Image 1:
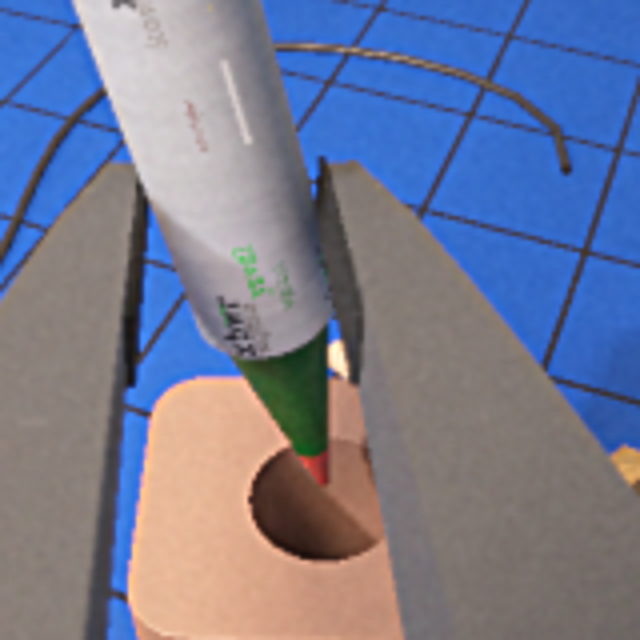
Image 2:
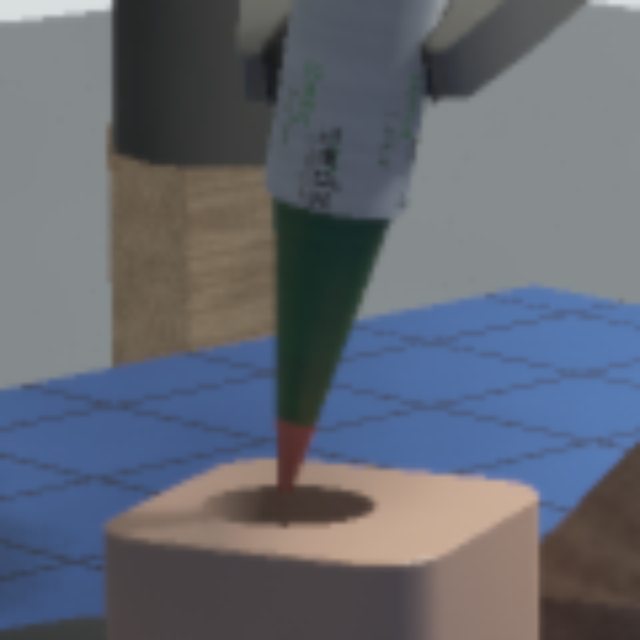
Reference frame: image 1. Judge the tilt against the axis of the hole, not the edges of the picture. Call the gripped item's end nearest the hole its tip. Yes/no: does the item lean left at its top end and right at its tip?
yes

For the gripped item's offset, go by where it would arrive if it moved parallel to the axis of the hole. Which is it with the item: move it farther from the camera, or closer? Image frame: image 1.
Move it closer to the camera, 1.6 mm.

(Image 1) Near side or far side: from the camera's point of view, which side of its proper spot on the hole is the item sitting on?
Far side

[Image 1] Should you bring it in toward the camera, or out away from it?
In toward the camera
